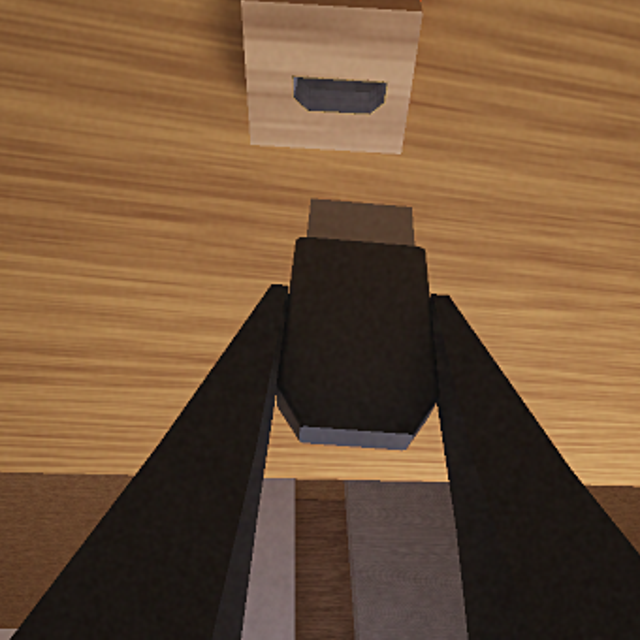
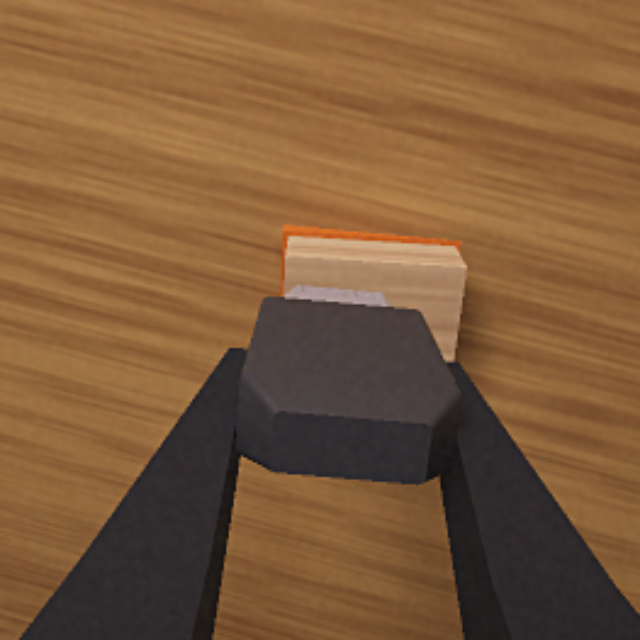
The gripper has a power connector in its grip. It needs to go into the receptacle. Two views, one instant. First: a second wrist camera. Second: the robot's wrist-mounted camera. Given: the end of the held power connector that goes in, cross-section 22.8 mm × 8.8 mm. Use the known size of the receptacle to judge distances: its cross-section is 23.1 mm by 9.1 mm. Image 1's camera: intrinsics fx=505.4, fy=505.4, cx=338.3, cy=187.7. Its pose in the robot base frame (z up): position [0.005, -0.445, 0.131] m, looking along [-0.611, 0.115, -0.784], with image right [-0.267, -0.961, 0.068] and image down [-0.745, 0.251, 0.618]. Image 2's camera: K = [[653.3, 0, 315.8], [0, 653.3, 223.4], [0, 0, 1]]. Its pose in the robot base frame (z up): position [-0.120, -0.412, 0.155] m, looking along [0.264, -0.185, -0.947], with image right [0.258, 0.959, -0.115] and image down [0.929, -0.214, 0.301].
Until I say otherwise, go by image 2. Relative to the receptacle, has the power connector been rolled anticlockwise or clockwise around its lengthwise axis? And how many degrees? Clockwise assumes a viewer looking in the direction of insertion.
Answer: Clockwise, 2 deg
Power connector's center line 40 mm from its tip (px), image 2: (346,411)
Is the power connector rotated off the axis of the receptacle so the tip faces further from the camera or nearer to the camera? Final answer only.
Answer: Further
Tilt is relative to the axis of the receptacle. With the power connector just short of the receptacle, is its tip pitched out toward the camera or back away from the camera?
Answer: Back away from the camera
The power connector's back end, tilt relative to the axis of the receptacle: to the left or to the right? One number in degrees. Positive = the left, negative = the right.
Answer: -1
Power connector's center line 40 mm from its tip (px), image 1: (355,384)
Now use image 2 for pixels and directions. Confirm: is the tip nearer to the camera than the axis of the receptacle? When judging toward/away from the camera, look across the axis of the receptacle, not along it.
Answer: Yes
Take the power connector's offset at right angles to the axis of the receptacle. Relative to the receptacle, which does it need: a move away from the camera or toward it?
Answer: away
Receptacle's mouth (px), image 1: (339,96)
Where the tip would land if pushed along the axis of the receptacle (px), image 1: (359,151)
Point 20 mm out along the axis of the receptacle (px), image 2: (362,370)
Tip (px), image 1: (359,214)
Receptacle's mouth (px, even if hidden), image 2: (358,326)
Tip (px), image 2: (337,311)
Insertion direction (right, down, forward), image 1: [0.03, -0.61, 0.79]
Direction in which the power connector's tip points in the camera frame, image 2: [0.00, -0.19, 0.98]
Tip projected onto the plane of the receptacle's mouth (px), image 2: (335,260)
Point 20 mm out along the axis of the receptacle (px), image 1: (336,138)
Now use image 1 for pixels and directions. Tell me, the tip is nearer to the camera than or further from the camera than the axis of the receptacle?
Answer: Further
